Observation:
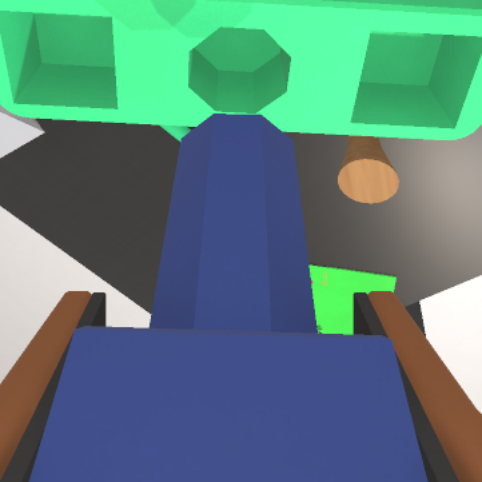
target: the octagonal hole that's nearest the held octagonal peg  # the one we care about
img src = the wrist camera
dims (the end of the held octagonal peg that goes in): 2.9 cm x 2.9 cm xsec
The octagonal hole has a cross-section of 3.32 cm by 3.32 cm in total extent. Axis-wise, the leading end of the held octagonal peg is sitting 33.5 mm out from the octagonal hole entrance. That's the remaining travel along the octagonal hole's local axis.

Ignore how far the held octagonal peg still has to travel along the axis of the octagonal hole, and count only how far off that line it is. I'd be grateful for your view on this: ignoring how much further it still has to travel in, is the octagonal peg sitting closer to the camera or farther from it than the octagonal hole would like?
farther

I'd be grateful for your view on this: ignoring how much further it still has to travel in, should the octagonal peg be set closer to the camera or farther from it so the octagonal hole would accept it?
closer

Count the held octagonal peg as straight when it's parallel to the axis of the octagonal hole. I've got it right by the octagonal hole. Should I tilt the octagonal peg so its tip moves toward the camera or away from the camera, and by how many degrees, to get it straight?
Tip away from the camera, 2°

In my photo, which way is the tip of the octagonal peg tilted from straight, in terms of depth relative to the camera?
Toward the camera

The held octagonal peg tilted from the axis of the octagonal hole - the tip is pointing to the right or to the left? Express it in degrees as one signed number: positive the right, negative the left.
1
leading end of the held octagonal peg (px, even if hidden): (237, 152)
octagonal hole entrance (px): (238, 72)
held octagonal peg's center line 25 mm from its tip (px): (235, 237)
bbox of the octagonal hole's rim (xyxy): [188, 27, 290, 113]
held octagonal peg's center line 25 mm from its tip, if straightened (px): (237, 234)
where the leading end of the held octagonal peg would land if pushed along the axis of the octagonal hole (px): (236, 80)
